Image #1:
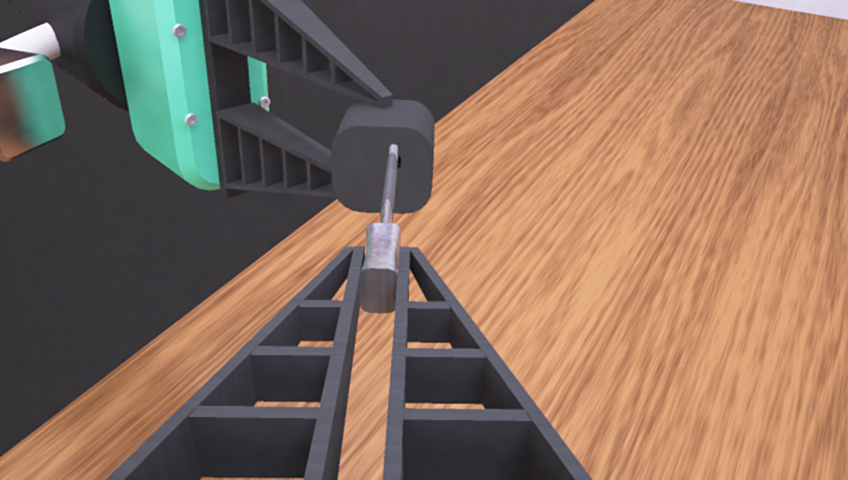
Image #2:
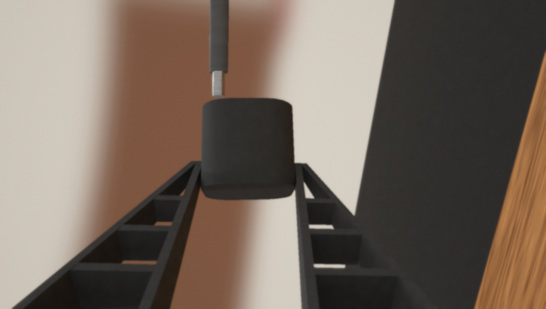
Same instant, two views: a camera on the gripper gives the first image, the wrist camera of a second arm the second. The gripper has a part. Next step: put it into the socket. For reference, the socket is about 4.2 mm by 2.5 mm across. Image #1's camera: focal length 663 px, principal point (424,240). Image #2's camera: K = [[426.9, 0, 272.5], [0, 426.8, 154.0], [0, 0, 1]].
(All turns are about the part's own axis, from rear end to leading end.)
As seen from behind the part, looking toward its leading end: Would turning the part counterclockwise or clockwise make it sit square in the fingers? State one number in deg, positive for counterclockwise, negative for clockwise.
0
